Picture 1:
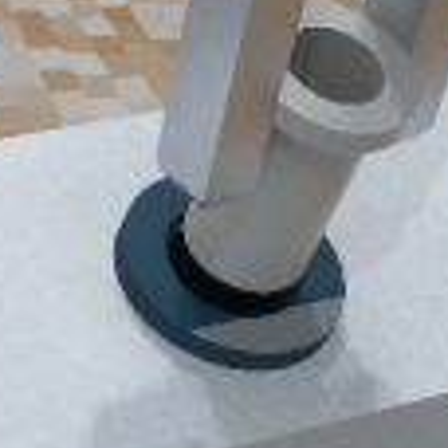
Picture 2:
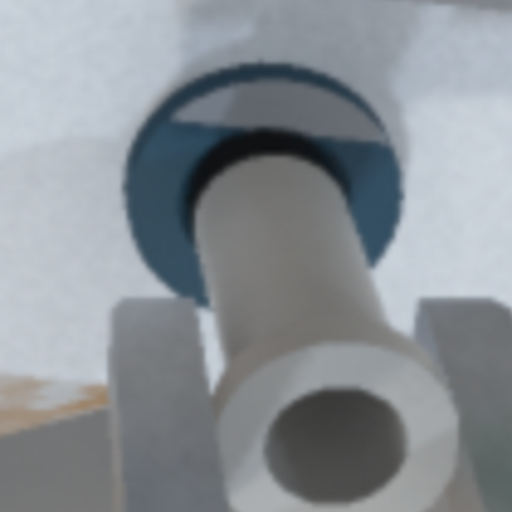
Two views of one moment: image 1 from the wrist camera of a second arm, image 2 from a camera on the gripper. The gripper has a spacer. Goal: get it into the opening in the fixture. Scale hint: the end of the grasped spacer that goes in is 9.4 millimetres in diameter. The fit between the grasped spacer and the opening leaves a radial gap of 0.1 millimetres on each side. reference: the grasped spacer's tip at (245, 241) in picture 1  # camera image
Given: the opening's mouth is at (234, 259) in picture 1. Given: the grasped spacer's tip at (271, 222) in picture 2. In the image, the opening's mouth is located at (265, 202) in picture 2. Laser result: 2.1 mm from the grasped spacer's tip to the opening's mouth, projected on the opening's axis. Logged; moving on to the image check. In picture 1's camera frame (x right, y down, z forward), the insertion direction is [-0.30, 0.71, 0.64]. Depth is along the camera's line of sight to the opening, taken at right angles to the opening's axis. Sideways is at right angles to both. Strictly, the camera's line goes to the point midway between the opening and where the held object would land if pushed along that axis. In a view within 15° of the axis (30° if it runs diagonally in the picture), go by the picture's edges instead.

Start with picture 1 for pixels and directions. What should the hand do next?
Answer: It's lined up and straight, so guide it straight in.
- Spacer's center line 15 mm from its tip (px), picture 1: (317, 98)
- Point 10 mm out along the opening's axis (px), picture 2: (295, 310)
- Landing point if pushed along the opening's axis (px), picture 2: (265, 201)
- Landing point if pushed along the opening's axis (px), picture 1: (235, 260)
